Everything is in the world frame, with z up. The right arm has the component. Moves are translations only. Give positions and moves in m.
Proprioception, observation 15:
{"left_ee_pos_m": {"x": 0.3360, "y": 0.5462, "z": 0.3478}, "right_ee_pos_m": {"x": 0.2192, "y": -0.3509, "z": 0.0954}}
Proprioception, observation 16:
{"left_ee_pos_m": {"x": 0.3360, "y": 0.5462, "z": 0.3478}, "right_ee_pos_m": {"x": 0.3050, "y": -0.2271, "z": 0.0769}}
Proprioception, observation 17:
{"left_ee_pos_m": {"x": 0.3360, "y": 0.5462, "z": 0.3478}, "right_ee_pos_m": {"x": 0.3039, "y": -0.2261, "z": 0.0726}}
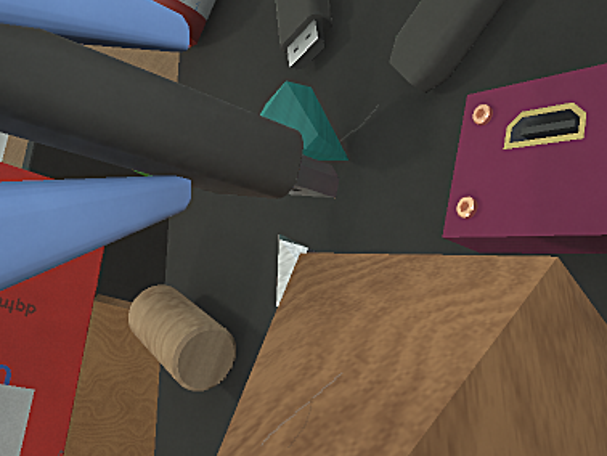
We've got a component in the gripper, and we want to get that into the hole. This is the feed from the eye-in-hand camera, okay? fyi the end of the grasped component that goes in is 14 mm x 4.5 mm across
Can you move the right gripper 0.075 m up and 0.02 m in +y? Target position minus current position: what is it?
{"x": 0.0000, "y": 0.0200, "z": 0.0750}
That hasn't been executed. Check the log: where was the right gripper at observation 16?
{"x": 0.3050, "y": -0.2271, "z": 0.0769}
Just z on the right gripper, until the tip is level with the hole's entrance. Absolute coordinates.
{"x": 0.3039, "y": -0.2261, "z": 0.0319}
